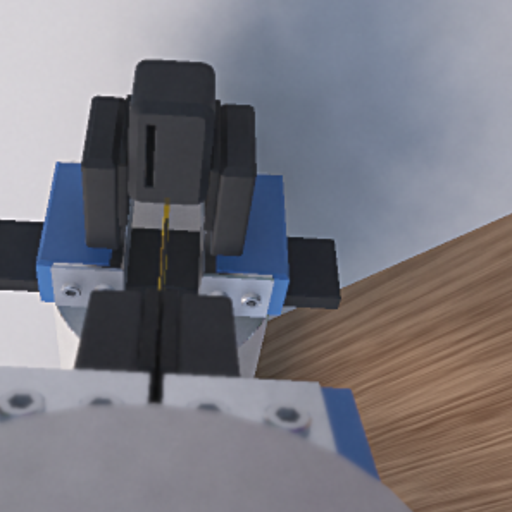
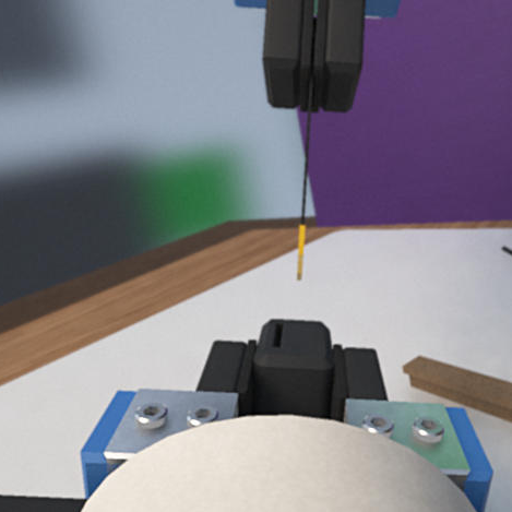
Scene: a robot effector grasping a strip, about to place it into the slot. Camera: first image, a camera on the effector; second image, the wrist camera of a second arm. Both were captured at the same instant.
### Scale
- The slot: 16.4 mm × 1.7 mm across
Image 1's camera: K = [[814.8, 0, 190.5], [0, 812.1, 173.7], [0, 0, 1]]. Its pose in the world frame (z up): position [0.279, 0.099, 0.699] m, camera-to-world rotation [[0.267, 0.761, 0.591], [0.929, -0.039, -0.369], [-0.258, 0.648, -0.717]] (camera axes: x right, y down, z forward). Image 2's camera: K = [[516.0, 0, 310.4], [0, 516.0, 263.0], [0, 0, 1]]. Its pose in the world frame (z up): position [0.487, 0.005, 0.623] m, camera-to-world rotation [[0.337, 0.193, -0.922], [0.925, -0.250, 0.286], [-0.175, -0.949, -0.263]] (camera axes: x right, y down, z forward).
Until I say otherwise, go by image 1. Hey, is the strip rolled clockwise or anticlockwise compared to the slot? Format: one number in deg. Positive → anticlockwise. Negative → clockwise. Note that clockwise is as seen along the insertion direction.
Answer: 0

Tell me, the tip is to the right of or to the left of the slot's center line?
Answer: right

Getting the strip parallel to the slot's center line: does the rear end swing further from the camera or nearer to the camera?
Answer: further

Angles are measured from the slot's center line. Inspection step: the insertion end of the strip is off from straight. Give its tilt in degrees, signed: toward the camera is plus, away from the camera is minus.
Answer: -19°

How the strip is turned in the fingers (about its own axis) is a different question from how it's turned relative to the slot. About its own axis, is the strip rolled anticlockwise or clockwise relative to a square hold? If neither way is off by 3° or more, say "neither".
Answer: neither

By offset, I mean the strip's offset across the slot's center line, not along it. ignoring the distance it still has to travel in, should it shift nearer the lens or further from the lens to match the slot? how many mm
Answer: nearer the lens, 7 mm

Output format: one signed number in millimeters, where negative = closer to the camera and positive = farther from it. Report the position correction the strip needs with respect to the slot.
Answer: -7

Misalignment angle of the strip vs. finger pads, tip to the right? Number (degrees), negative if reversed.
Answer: 0
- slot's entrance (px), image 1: (150, 157)
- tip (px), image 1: (165, 233)
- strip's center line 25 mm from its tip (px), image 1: (161, 295)
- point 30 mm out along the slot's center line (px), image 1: (140, 260)
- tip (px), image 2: (299, 277)
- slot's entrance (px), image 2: (278, 333)
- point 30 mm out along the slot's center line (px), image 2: (284, 207)
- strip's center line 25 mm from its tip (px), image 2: (306, 166)
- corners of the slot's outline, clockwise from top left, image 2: (276, 322), (283, 322), (280, 347), (272, 346)
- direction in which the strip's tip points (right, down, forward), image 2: [-0.06, 0.99, -0.12]
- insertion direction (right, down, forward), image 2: [-0.06, 0.98, 0.21]
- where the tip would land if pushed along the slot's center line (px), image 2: (295, 345)
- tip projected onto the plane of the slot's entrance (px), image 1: (168, 182)

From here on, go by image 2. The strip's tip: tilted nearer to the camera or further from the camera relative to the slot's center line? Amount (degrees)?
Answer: 19° nearer
